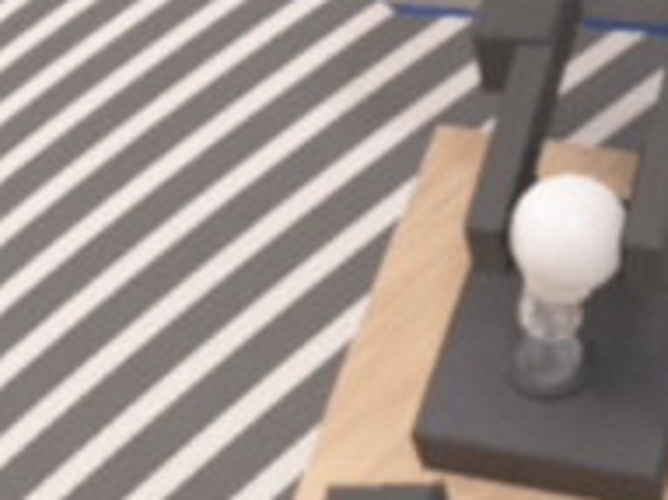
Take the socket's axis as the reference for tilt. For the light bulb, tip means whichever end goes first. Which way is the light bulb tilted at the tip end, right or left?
Left
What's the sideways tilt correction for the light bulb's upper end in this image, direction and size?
Left, 13.7°
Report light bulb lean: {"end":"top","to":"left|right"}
{"end":"top","to":"right"}
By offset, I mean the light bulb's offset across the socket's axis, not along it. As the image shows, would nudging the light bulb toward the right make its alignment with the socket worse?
Yes
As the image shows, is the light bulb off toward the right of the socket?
Yes
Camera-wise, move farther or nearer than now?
Nearer
